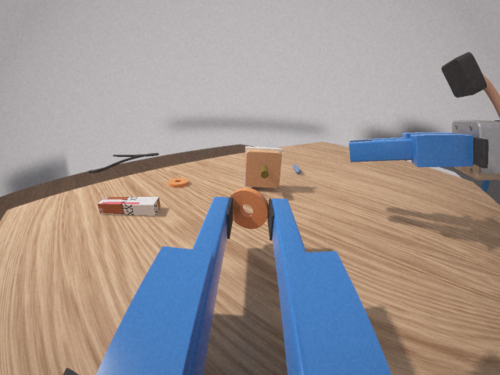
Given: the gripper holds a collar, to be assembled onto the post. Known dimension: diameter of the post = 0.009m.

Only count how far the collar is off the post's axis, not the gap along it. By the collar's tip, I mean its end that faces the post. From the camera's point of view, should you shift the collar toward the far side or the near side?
The far side

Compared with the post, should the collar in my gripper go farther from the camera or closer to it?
It should go farther from the camera.

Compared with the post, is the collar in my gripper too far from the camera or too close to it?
It's too close to the camera.

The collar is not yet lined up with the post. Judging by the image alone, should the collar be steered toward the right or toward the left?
Toward the right

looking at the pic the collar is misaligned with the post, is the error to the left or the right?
to the left

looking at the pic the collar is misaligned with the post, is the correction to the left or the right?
to the right
